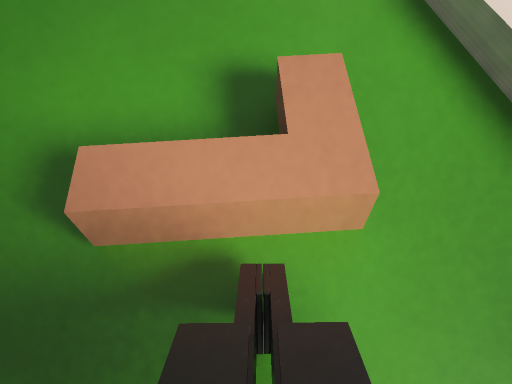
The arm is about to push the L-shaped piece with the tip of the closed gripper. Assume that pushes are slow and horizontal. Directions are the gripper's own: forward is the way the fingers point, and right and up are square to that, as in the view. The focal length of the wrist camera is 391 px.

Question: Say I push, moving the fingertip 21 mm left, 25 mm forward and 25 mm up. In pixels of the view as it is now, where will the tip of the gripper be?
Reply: (199, 188)

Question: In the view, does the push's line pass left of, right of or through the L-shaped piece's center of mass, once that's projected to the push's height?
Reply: Left of it

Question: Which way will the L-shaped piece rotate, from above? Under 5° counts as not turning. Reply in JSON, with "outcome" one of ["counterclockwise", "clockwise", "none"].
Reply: {"outcome": "clockwise"}

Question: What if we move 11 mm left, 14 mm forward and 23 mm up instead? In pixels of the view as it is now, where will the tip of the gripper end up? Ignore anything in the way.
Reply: (226, 202)
